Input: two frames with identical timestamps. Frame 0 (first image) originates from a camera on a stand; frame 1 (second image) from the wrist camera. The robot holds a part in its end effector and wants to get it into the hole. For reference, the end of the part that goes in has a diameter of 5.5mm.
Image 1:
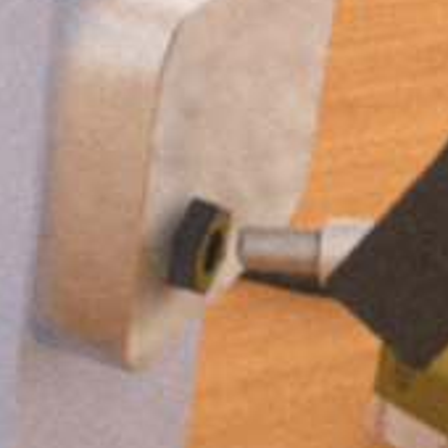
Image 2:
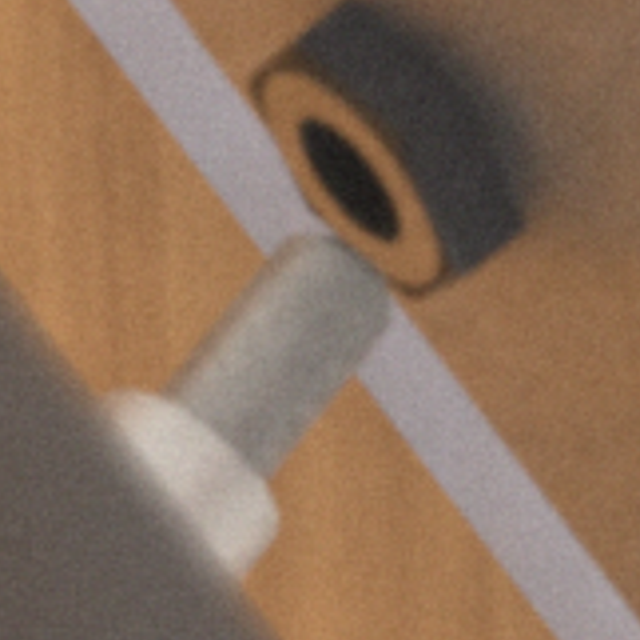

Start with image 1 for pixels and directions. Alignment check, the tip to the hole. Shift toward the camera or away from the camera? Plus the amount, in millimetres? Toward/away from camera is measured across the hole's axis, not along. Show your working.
Image 1: tip at (239,246), hole at (212,250)
Image 2: tip at (347,269), hole at (350,179)
Let g be the gap along the axis, d the offset away from image 1's camera, and s the offset downward in image 1
s ≈ -1.5 mm
In image 1 it looks 3.1 mm out along the axis: 0.96 g + 0.3 d = 3.1
In image 2 it looks 2.7 mm across the axis (down is positive): 0.86 d - 0.5 s = 2.7
Solving: g = 2.5 mm, d = 2.3 mm
Answer: 2.3 mm toward
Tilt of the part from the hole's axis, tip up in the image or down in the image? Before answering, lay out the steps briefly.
Tip at (239,246)
10 mm back along its center line: (317,251)
If it were straight, that would be at (312,267)
The difference has a component of 17.3 px up in the image
At about 7.97 px/mm, that's 17.3 / 7.97 = 2.2 mm
Its rear end leans asin(2.2 / 10) = 13° that way, so its tip points down in the image
Answer: Down
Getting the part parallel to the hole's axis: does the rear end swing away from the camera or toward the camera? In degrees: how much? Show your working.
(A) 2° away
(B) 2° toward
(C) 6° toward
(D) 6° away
If it were straight, the part would be seen about 73° from end-on
It's seen about 79° from end-on
Its rear end leans 79 - 73 = 6° away from the camera, so its tip points toward the camera
Answer: C
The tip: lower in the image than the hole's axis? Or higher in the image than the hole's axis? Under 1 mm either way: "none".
Higher
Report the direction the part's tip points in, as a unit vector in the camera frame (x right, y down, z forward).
[-0.95, -0.08, 0.31]
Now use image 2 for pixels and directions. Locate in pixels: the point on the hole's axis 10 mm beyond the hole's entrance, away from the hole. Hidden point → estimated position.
(162,327)
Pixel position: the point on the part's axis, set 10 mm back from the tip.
(203,449)
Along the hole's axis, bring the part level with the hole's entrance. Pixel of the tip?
(393,233)
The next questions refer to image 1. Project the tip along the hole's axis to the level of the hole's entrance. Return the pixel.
(221,241)
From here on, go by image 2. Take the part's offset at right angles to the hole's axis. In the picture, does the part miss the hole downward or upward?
It misses downward in the picture.
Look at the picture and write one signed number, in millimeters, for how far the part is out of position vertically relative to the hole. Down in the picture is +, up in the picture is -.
+2.7 mm
